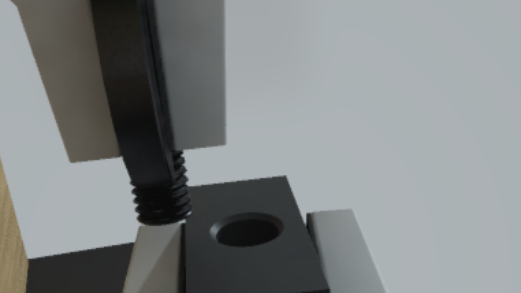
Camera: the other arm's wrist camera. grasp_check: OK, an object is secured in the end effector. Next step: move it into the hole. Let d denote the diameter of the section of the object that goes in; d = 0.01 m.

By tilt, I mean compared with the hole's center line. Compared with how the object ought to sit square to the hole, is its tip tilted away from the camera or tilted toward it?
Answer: Toward it
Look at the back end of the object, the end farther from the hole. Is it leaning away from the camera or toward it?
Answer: Away
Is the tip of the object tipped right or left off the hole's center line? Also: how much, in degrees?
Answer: 1 deg right
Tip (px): (165, 216)
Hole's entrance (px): (246, 228)
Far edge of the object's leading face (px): (165, 208)
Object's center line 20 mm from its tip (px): (144, 97)
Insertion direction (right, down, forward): [0.09, 0.85, 0.52]
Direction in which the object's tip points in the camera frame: [0.12, 0.90, 0.41]
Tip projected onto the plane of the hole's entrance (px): (168, 235)
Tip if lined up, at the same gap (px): (245, 209)
